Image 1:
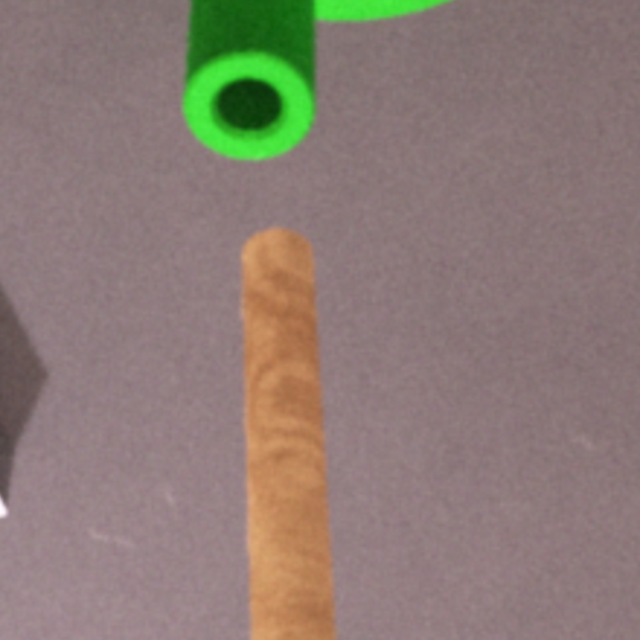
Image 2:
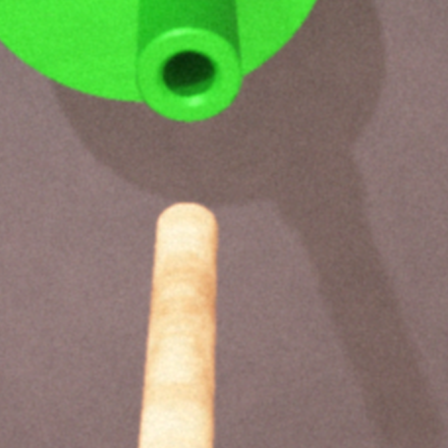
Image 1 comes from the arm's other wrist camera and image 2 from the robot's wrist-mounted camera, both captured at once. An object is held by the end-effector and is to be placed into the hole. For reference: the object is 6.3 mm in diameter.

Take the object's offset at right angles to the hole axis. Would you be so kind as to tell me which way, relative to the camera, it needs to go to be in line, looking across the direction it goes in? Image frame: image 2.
Toward the camera
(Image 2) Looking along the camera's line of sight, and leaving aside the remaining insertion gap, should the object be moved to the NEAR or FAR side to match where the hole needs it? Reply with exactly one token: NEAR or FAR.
NEAR
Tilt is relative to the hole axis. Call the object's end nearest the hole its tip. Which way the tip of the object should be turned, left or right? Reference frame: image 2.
It should be turned to the left.
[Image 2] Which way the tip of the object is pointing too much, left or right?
It points too much to the right.
